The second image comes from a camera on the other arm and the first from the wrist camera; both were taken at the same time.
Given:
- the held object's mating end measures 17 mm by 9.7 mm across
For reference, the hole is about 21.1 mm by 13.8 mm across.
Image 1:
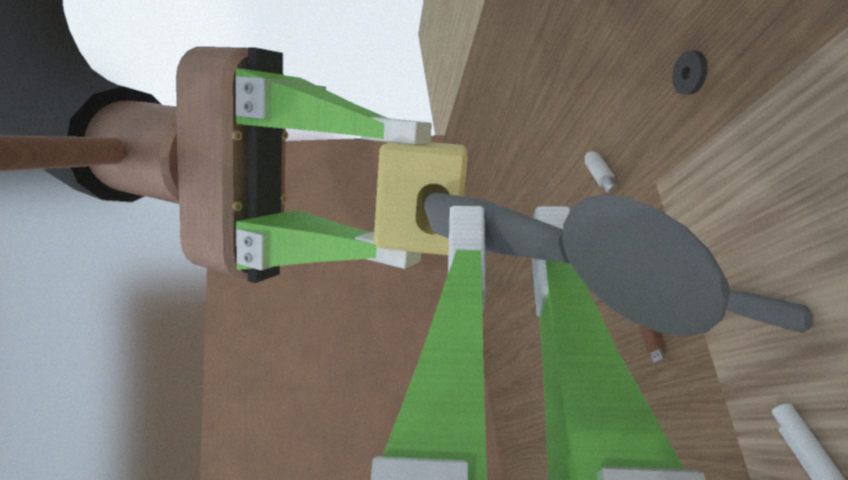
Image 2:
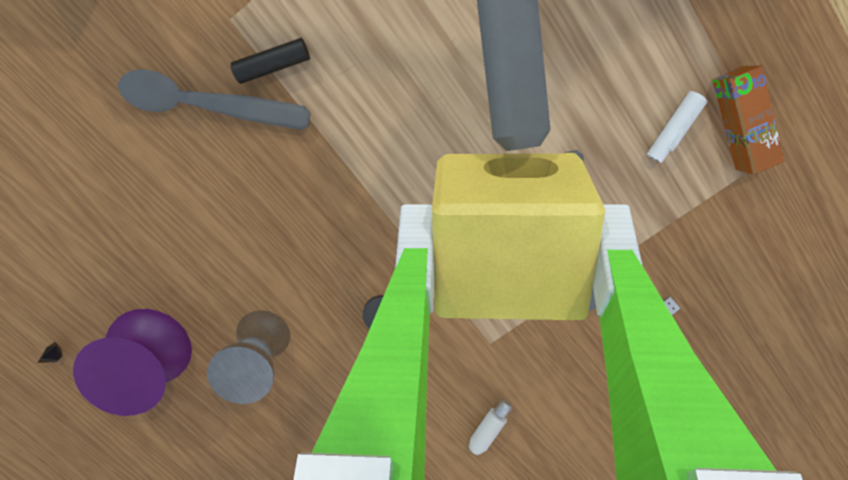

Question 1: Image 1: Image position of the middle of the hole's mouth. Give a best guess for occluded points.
(433, 209)
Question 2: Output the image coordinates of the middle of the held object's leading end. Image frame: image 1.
(435, 213)
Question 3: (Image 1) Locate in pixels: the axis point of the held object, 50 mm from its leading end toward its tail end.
(491, 227)
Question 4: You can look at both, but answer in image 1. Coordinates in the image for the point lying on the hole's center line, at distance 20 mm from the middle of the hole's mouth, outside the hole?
(430, 219)
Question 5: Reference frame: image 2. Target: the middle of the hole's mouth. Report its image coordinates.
(520, 167)
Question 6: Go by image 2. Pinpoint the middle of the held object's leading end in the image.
(523, 148)
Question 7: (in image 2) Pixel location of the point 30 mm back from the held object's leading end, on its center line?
(511, 38)
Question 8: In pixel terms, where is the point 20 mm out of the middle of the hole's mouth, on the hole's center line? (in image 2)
(525, 97)
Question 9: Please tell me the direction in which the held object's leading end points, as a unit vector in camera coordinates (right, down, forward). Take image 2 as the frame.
[0.14, 0.98, 0.16]
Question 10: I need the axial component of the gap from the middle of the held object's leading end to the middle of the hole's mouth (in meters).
0.0051 m
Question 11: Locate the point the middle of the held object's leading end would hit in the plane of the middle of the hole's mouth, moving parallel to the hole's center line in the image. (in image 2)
(522, 165)
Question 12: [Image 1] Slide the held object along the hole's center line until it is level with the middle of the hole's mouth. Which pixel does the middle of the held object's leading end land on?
(436, 210)
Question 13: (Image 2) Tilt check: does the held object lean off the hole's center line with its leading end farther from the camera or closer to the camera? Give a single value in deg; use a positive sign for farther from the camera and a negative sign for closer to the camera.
-21
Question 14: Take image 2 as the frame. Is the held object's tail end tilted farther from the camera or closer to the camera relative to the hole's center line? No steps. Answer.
Farther
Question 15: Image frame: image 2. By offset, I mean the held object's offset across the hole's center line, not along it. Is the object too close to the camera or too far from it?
Too far
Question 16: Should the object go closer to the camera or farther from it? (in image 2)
Closer
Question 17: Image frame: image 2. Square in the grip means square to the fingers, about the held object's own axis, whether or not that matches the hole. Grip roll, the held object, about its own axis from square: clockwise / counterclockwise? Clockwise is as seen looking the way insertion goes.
Counterclockwise
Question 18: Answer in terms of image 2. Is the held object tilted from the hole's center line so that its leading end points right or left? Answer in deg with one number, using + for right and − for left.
10
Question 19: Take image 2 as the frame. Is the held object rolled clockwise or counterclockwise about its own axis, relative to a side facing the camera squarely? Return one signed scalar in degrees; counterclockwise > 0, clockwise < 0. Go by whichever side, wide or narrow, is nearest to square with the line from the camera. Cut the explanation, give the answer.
29
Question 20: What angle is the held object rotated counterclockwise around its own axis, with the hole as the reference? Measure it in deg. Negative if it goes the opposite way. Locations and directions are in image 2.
24
